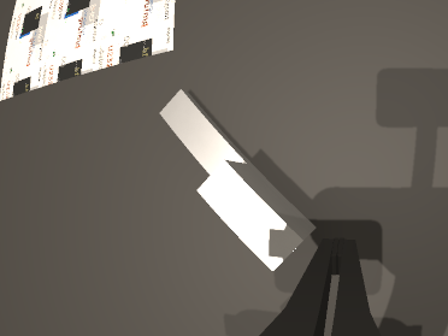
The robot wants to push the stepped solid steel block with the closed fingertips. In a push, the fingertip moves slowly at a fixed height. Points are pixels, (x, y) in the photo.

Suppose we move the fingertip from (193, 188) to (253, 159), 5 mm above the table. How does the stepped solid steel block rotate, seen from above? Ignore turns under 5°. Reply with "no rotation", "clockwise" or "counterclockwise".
clockwise
